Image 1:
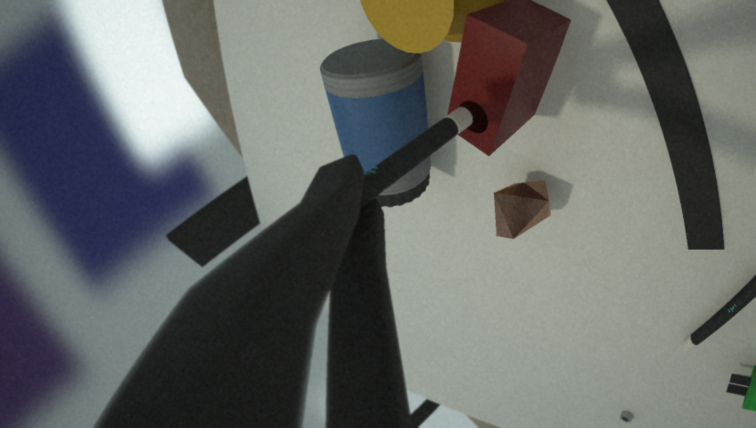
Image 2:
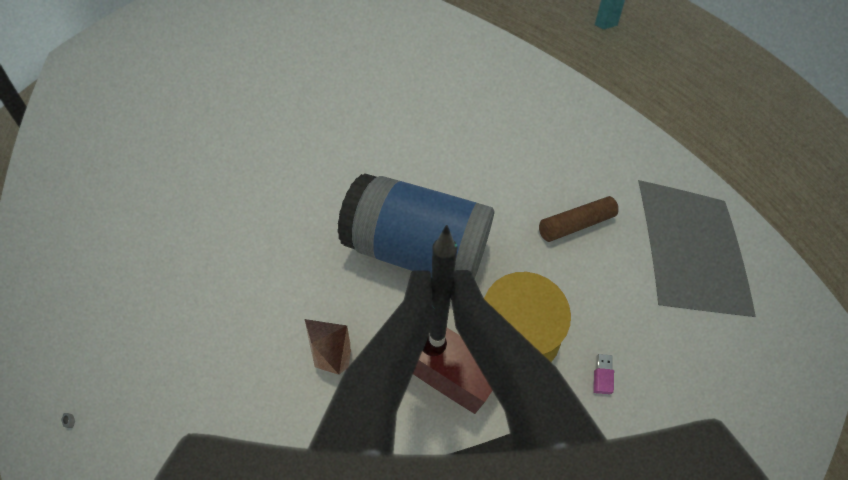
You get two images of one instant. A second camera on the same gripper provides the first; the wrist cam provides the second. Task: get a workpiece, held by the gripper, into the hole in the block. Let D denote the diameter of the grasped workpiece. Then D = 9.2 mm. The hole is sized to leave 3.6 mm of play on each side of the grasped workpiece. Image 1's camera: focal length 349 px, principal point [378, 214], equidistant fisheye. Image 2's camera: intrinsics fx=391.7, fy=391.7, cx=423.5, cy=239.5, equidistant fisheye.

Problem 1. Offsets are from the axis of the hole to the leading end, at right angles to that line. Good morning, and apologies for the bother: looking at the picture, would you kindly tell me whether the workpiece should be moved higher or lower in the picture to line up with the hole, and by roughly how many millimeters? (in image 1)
Lower, by 3 mm
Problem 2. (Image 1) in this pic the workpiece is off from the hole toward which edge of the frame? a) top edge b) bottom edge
a
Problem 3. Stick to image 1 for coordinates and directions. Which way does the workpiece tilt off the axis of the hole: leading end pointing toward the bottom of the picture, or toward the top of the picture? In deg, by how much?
0.0 deg
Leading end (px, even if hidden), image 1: [465, 115]
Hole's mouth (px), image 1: [472, 117]
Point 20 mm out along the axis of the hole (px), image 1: [445, 137]
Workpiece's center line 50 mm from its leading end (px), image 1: [386, 173]
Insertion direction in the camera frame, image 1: [0.72, -0.58, 0.39]
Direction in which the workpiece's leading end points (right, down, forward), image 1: [0.72, -0.58, 0.39]
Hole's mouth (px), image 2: [433, 343]
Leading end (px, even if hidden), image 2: [437, 339]
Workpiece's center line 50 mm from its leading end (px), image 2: [440, 306]
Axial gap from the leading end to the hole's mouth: 3 mm
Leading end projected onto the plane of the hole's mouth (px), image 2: [437, 341]
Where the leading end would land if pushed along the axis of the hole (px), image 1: [469, 112]
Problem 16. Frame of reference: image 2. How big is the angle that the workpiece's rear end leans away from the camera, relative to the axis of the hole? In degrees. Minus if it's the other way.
0.1
